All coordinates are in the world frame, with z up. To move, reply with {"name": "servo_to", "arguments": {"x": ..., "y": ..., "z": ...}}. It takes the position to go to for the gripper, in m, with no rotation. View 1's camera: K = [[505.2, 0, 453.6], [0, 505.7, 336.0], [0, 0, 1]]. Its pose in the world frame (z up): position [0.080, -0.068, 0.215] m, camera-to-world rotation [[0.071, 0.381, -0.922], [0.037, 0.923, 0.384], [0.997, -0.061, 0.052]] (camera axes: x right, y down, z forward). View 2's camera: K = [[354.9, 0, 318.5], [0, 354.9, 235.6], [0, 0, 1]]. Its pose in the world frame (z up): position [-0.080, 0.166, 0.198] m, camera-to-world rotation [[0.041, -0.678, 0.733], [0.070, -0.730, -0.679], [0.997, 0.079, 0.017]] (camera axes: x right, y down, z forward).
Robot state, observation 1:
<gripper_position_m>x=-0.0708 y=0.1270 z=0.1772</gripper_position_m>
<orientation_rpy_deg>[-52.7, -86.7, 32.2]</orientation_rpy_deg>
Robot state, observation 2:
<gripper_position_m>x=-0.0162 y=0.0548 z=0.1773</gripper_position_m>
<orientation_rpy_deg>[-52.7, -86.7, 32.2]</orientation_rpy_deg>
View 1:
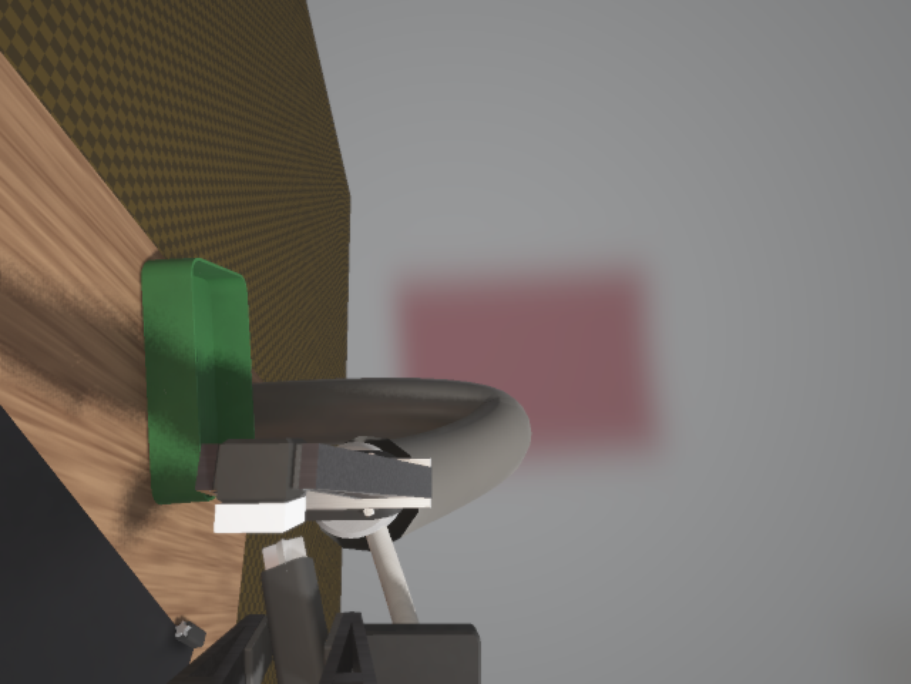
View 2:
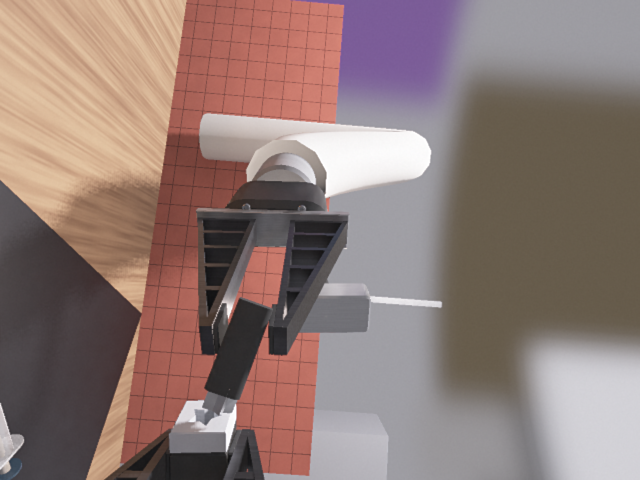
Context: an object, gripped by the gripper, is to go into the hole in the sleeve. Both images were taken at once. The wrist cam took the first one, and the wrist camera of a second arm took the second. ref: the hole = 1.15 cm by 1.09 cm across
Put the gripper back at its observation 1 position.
{"name": "servo_to", "arguments": {"x": -0.0708, "y": 0.1270, "z": 0.1772}}
